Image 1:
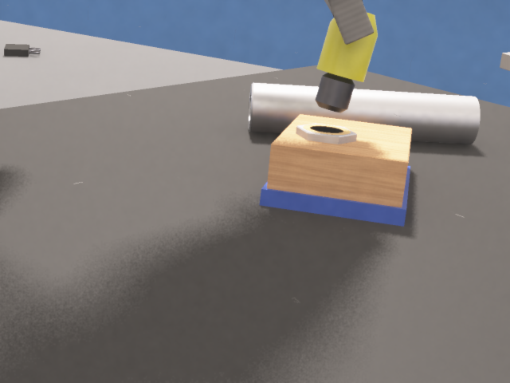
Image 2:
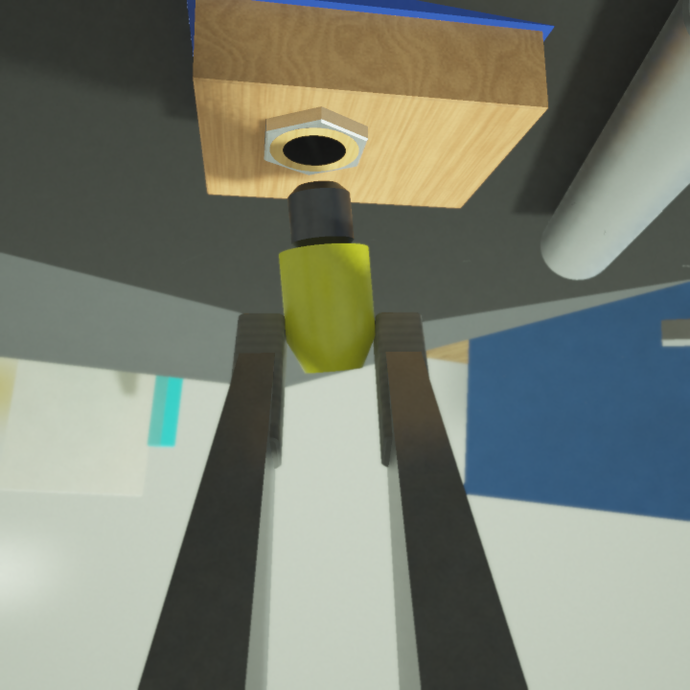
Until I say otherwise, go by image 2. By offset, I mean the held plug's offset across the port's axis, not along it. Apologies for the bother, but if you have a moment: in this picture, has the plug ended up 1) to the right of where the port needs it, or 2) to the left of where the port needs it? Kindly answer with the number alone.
1
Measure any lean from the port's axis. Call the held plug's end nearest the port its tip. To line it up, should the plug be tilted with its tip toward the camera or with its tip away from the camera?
Tilt it 10.2° with its tip away from the camera.
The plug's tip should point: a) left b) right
b
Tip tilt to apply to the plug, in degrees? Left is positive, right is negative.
-4.7°
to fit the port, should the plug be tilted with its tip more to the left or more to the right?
right
